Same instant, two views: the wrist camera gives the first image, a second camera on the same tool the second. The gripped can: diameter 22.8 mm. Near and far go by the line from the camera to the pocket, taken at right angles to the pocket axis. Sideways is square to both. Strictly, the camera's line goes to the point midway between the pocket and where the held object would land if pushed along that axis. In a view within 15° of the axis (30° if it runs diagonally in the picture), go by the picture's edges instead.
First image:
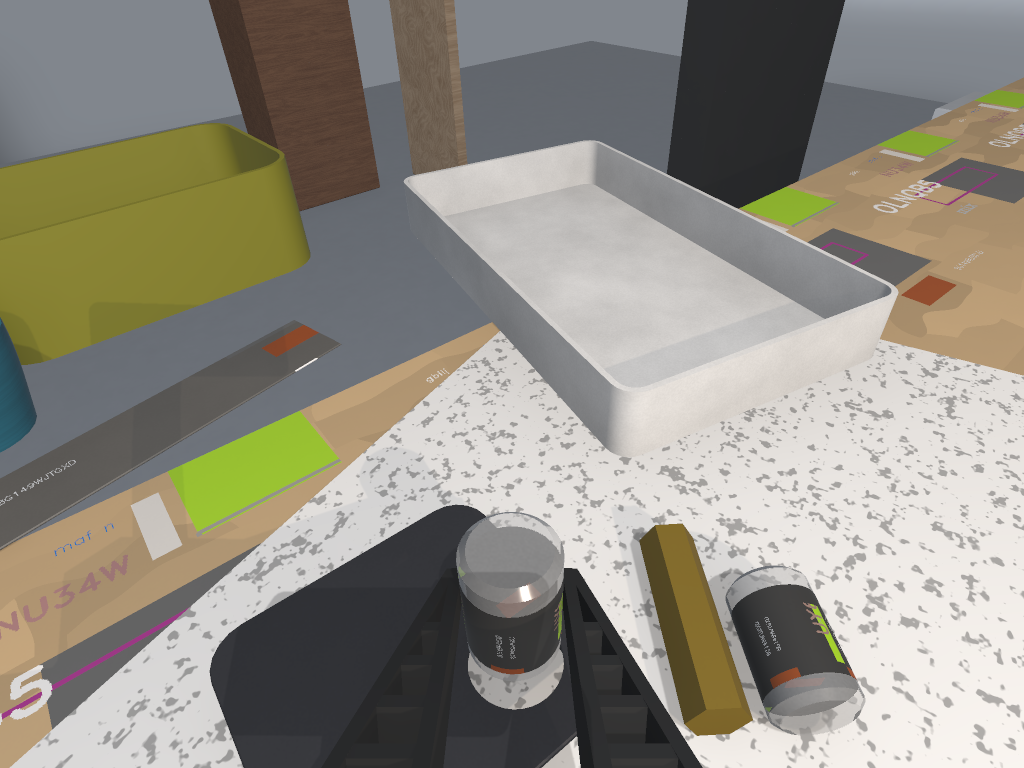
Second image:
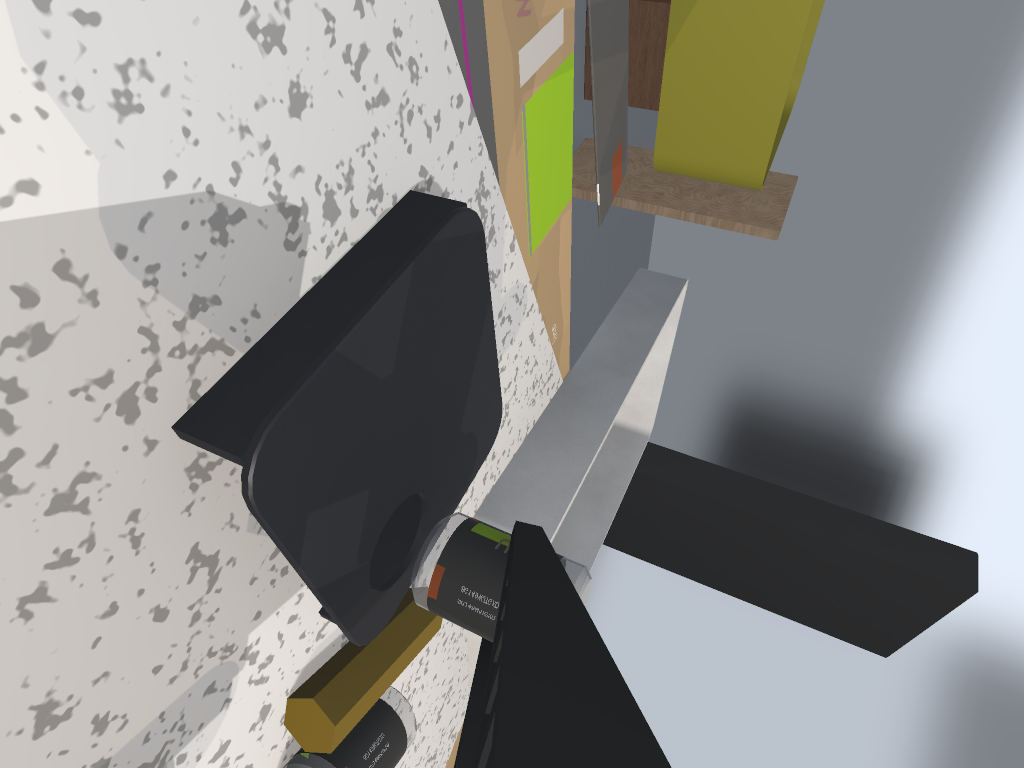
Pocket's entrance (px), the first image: [515, 659]
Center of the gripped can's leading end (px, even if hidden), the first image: [514, 638]
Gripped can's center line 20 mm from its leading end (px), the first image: [512, 592]
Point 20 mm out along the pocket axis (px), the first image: [512, 616]
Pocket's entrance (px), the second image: [400, 542]
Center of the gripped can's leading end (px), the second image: [433, 555]
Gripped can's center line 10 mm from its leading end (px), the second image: [470, 572]
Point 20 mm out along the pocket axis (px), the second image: [474, 575]
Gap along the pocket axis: 8.8 mm
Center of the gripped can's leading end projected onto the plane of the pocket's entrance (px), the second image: [401, 540]
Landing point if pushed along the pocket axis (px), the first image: [515, 656]
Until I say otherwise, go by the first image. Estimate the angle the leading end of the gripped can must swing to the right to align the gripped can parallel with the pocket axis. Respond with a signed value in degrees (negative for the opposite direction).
0
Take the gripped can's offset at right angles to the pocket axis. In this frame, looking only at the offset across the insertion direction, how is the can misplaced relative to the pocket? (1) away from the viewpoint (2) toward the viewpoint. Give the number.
1
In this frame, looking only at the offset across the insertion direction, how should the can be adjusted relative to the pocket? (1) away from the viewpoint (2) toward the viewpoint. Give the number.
2
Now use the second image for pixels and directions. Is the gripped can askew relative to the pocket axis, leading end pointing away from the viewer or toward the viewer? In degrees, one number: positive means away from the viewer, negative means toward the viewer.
0
